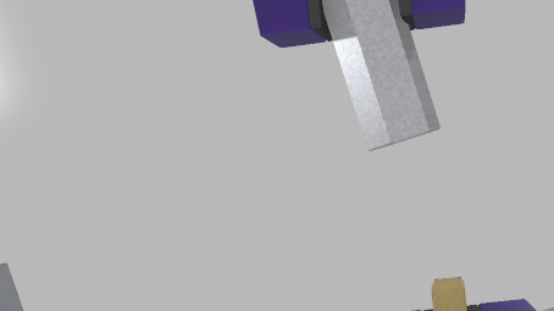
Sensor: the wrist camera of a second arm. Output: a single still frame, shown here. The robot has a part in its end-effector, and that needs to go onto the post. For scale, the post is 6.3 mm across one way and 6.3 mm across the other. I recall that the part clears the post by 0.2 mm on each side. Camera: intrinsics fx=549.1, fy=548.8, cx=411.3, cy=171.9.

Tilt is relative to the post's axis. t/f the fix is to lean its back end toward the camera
false
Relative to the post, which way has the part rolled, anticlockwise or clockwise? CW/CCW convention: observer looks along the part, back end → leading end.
clockwise
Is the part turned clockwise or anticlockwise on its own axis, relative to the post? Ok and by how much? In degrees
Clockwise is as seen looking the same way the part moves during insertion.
16° clockwise
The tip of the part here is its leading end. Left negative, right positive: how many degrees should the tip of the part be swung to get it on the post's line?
-11°
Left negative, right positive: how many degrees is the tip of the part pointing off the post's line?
11°
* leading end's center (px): (405, 140)
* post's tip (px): (447, 280)
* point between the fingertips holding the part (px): (366, 29)
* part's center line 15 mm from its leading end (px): (381, 64)
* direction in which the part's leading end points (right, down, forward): [0.30, 0.95, 0.05]
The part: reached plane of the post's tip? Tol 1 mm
no
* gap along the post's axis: 27.8 mm
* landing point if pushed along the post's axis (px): (421, 285)
